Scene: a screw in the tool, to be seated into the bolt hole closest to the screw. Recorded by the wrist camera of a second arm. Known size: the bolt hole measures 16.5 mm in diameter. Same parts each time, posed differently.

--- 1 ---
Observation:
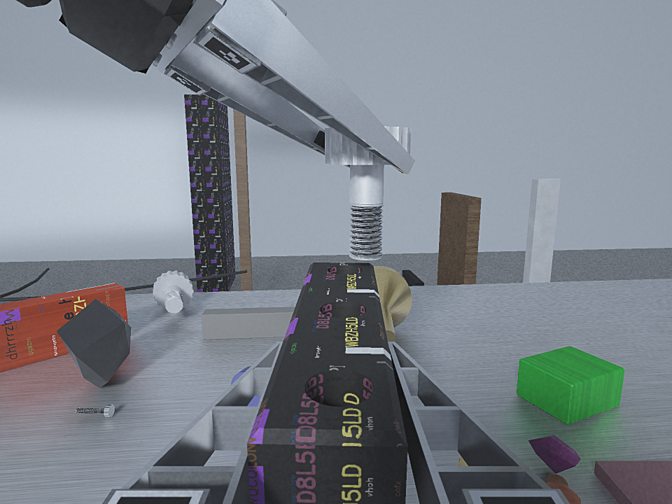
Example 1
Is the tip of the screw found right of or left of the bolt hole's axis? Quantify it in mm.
right, 10 mm
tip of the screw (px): x=365, y=257

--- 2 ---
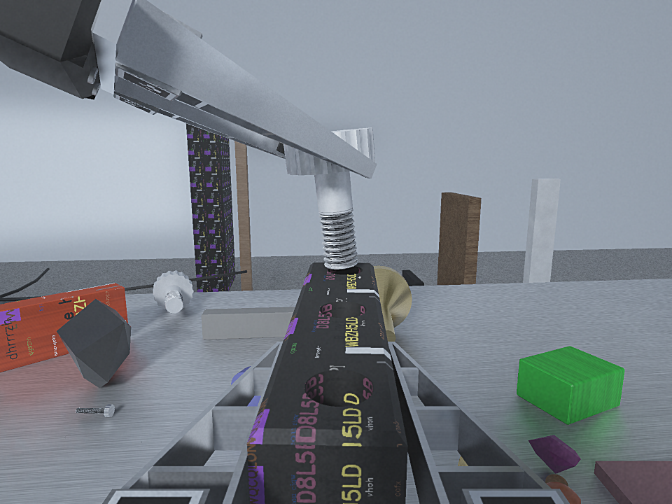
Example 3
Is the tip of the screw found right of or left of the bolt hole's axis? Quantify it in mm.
left, 2 mm
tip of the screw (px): x=341, y=264
